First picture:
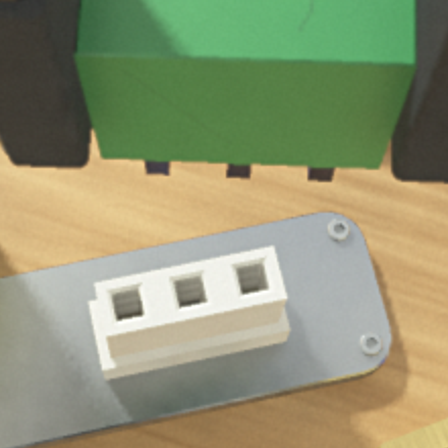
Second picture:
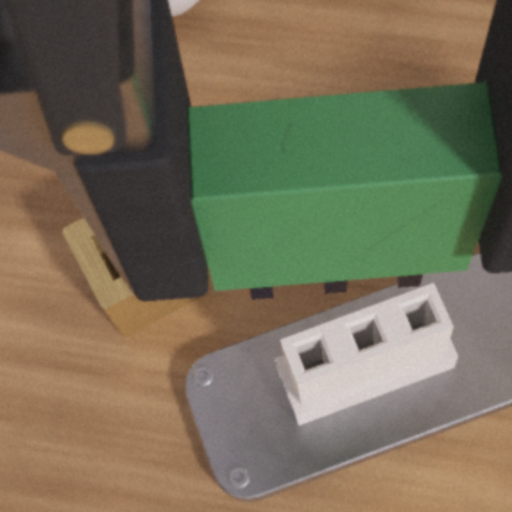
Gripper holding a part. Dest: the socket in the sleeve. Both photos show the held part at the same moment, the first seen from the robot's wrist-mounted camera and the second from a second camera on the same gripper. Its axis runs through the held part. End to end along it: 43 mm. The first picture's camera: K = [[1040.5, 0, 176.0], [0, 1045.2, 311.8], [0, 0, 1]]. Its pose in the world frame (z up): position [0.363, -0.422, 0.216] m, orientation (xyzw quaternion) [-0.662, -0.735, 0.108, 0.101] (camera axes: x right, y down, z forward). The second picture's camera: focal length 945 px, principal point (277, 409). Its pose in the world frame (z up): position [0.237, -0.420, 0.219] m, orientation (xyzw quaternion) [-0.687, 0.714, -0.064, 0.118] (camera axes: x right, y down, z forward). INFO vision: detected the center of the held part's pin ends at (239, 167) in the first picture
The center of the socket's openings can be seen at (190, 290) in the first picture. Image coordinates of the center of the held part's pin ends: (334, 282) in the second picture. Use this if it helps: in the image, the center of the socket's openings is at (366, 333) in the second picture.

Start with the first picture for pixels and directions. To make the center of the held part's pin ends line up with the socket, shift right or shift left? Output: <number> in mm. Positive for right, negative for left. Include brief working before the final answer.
Leading end at (239, 167), socket at (190, 290)
Gap along the axis ≈ 42.8 mm
Pushed straight in, it lands at (224, 263)
Its miss has a component of 31.2 px right
Scale that way ≈ 5.33 px/mm
Offset = 31.2 / 5.33 = 5.9 mm
=> -5.9

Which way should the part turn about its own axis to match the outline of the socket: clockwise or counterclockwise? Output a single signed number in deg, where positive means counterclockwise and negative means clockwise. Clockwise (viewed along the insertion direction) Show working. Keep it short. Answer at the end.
Across its leading end, its midline runs from (146, 163) to (332, 170)
Matched to the socket, that would run from (148, 187) to (329, 147)
So it's rolled about 16° clockwise
=> 16

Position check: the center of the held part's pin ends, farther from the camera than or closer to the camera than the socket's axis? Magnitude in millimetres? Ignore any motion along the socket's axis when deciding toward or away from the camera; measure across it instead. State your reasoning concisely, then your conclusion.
The first picture: leading end at (239, 167), socket at (190, 290)
The second picture: leading end at (334, 282), socket at (366, 333)
Let g be the gap along the axis, d the offset away from the first picture's camera, and s the offset to the right in the first picture
s ≈ 5.8 mm
In the first picture it looks 18.7 mm out along the axis: 0.31 g + 0.95 d - 0.05 s = 18.7
In the second picture it looks 8.1 mm out along the axis: 0.33 g - 0.94 d - 0.07 s = 8.1
Solving: g = 42.9 mm, d = 6.0 mm
=> 6.0 mm farther

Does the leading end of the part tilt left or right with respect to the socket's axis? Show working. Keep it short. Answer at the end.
Leading end at (239, 167)
30 mm back along its center line: (243, 65)
If it were straight, that would be at (254, 62)
The difference has a component of 10.4 px left
At about 8.24 px/mm, that's 10.4 / 8.24 = 1.3 mm
Its top leans asin(1.3 / 30) = 2° that way, so its leading end points right
=> Right

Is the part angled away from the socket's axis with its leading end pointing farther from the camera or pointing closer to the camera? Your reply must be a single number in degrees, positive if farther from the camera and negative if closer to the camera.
1

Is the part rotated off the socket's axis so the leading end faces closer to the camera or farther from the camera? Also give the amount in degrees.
1 degree farther
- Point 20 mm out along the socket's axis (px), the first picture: (192, 253)
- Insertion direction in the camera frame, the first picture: [-0.01, 0.29, 0.96]
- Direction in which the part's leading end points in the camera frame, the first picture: [0.04, 0.28, 0.96]
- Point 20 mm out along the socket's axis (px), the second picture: (367, 298)
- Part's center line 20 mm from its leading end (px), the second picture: (337, 226)
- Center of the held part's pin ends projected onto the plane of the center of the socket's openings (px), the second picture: (339, 361)
